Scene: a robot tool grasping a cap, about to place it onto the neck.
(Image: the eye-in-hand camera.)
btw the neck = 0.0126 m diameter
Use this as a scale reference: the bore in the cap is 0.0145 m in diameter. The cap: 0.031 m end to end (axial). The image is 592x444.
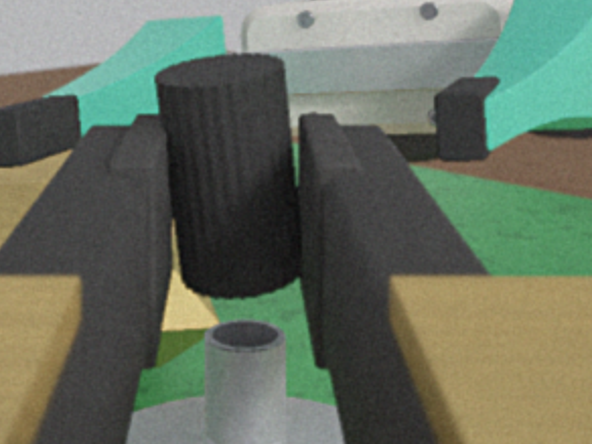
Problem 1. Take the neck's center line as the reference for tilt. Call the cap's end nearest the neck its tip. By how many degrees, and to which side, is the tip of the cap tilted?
6° to the right

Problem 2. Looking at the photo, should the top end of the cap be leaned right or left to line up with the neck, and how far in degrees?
Right, 6°

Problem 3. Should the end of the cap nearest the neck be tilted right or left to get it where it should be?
left

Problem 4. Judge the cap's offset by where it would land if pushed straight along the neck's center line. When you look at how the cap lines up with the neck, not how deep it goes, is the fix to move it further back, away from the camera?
Yes

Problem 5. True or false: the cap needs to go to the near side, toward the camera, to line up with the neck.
False

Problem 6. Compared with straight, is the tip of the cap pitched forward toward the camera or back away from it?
The tip is pitched back away from the camera.

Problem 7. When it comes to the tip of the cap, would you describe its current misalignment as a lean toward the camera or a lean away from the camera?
Away

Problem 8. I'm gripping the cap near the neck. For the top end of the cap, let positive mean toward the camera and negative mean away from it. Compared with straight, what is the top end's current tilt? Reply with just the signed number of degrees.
6
